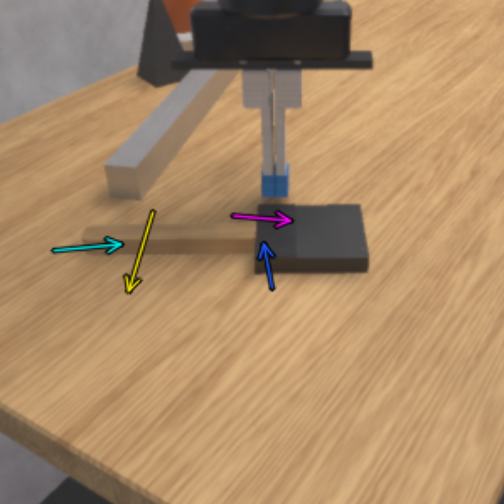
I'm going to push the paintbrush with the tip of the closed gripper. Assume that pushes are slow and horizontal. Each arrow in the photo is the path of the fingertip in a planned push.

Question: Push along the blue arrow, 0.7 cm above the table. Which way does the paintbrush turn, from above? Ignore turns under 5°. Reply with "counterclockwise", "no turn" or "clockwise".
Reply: no turn

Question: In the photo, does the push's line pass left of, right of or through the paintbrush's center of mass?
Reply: Through it

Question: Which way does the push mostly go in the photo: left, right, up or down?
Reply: up
